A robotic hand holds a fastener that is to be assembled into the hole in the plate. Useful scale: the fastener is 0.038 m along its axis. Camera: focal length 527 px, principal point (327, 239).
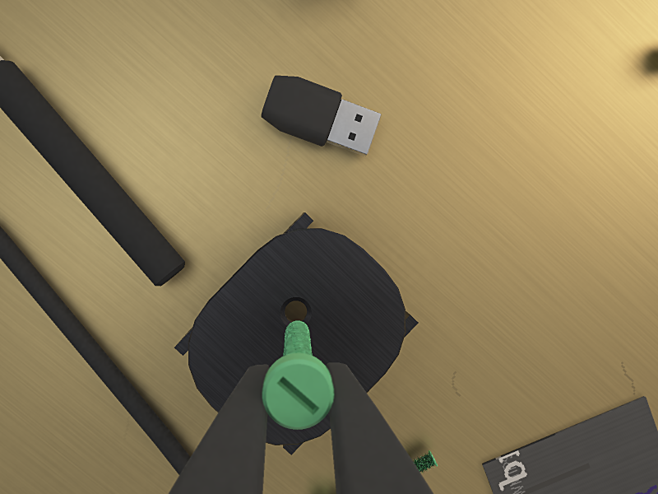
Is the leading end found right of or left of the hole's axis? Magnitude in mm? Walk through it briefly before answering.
Leading end at (297, 332), hole at (295, 312)
Gap along the axis ≈ 21.4 mm
Pushed straight in, it lands at (296, 312)
Its miss has a component of 0.4 px right
Scale that way ≈ 4.11 px/mm
Offset = 0.4 / 4.11 = 0.1 mm
=> right, 0.1 mm
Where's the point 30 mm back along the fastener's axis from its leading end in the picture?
(297, 377)
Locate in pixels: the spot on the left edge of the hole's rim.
(284, 312)
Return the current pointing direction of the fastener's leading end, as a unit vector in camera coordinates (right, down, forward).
[-0.06, -0.05, 1.00]
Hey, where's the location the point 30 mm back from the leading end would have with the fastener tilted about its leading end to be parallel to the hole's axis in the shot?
(299, 377)
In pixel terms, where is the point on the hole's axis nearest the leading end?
(296, 332)
